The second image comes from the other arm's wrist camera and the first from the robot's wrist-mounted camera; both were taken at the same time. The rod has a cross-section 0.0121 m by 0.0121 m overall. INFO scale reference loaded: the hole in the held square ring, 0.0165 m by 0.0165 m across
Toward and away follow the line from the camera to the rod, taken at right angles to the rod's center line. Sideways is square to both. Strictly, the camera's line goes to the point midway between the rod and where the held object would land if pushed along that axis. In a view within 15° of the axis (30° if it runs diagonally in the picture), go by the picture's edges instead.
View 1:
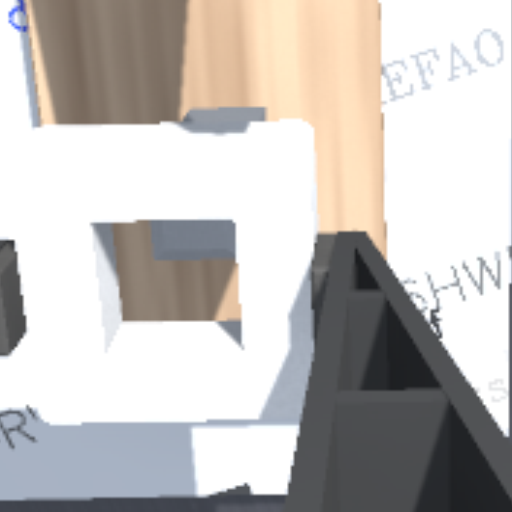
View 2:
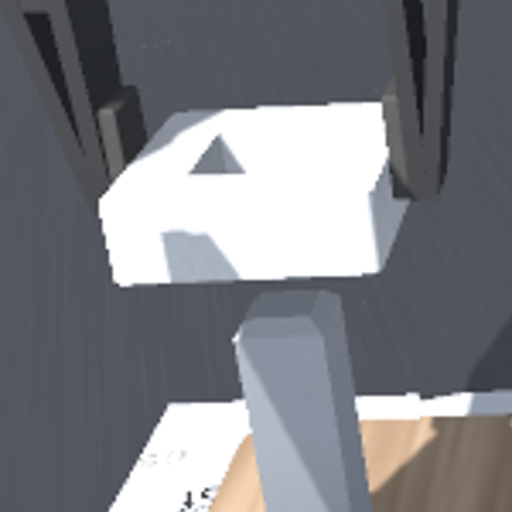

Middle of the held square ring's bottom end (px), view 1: (182, 259)
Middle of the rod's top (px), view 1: (193, 220)
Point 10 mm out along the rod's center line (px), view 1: (182, 242)
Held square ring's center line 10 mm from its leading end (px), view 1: (170, 285)
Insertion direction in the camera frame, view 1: [0.00, -0.38, 0.92]
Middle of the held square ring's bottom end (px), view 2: (277, 225)
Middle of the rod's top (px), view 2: (285, 303)
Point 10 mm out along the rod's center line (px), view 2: (274, 237)
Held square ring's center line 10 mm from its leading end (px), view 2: (265, 157)
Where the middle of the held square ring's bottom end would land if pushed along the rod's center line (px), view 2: (289, 297)
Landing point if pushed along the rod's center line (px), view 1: (193, 234)
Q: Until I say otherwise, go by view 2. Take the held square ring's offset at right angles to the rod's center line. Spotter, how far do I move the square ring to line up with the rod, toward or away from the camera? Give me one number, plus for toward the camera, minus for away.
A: +1.8 mm
